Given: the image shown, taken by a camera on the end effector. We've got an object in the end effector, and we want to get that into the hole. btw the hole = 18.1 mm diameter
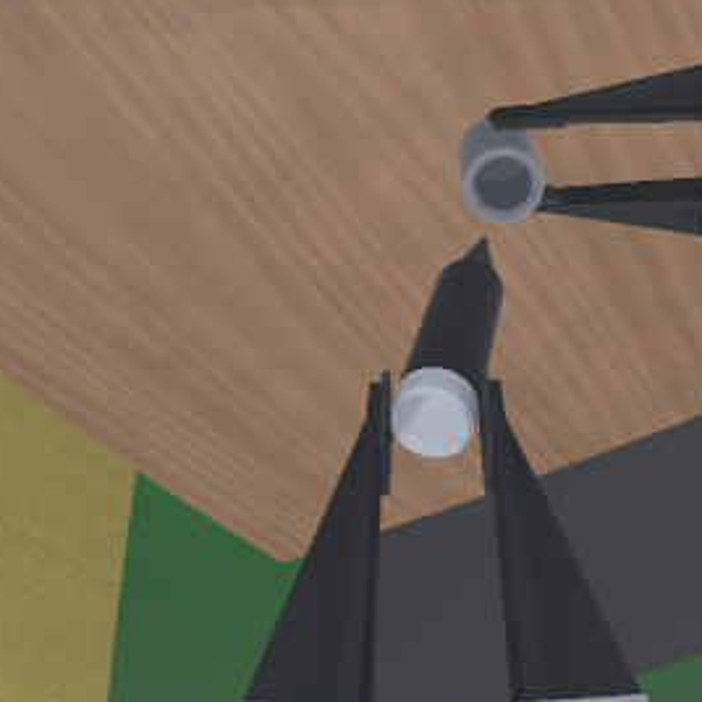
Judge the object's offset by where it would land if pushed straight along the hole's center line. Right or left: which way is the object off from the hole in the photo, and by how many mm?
Left, 8 mm

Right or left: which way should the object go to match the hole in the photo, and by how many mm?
Right, 8 mm

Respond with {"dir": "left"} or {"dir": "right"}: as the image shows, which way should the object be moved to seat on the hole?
{"dir": "right"}

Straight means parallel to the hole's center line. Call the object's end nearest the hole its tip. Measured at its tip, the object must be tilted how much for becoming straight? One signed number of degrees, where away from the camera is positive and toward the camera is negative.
-3°

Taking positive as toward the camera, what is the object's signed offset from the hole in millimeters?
-5 mm

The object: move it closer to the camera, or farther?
Closer

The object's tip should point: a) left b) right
a

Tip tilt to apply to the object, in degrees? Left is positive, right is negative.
+10°

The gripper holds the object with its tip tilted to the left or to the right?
The tip is tilted to the right.
